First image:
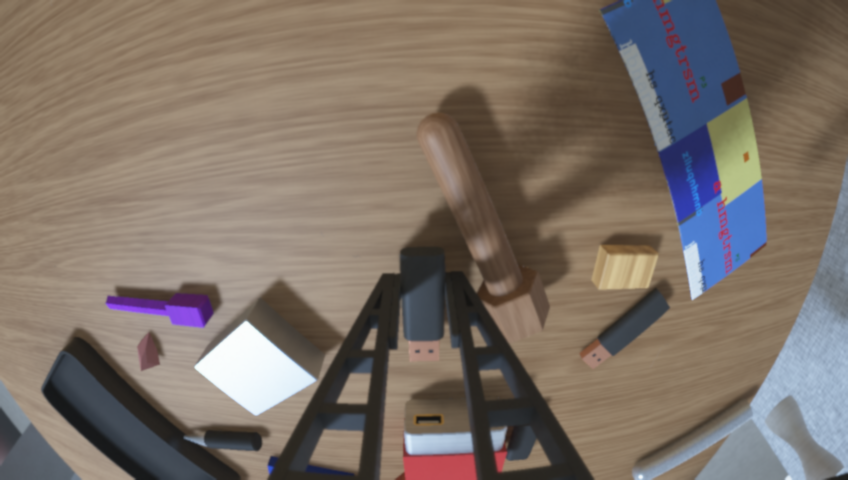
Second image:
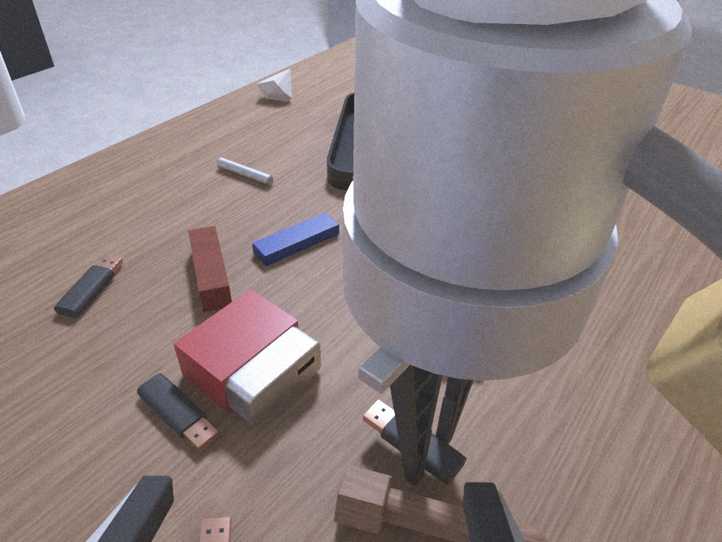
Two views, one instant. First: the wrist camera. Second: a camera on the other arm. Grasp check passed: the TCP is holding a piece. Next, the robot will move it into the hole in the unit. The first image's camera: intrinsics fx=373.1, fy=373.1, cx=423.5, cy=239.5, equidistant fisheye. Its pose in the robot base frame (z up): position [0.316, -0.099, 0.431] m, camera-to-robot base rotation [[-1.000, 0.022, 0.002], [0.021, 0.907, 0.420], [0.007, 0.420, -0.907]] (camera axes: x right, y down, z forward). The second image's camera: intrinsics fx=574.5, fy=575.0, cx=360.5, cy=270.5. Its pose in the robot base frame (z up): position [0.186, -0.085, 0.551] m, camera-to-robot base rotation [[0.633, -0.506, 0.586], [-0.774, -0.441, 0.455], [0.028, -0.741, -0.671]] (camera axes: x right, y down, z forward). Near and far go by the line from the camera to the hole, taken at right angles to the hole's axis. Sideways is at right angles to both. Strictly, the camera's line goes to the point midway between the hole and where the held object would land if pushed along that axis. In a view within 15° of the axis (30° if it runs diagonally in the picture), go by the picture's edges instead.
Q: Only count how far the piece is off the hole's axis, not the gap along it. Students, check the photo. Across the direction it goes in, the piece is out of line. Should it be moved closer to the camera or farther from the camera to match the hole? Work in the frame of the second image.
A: Closer

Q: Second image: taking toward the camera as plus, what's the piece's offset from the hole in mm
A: -1.4 mm

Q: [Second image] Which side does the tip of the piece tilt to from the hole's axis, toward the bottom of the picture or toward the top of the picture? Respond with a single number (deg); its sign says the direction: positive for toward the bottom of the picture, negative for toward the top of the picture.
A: 0
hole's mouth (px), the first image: x=428, y=419
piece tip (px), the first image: x=424, y=357
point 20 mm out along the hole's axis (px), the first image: x=428, y=393
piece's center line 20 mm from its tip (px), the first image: x=423, y=319
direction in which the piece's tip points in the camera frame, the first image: [0.02, 0.91, 0.42]
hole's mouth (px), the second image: x=305, y=365
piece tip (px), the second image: x=370, y=409
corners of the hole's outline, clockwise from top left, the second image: x=297, y=370, x=314, y=355, x=314, y=361, x=297, y=376
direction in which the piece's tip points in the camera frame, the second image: [-0.77, -0.44, 0.46]
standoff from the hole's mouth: 41.3 mm
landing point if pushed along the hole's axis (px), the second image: x=307, y=365
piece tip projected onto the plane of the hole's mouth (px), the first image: x=426, y=418

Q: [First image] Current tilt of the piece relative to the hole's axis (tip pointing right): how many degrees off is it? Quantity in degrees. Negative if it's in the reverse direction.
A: 0

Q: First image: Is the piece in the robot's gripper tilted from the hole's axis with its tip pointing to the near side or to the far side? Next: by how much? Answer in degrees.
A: 0°
